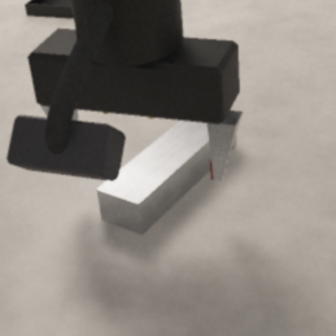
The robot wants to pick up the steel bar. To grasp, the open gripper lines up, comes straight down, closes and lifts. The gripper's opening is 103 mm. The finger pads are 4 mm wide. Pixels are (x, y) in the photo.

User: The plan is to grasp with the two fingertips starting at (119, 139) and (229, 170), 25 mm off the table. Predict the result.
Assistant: It's held firmly, and lifts cleanly.
